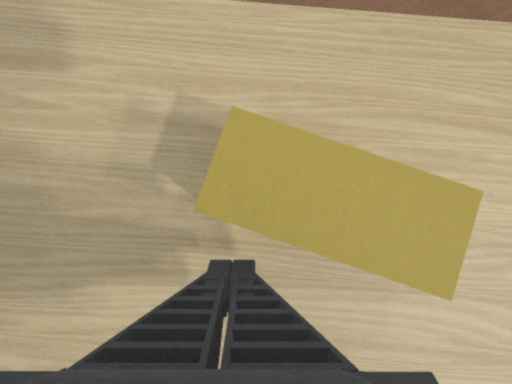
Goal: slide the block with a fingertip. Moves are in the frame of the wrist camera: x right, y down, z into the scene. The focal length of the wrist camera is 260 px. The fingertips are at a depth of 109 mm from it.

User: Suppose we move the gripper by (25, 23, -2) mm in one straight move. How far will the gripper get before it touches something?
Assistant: All the way

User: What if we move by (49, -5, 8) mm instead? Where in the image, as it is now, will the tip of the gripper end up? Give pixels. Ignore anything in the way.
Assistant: (343, 250)

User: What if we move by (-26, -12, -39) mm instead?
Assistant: (123, 262)

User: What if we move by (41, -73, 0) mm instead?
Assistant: (332, 91)
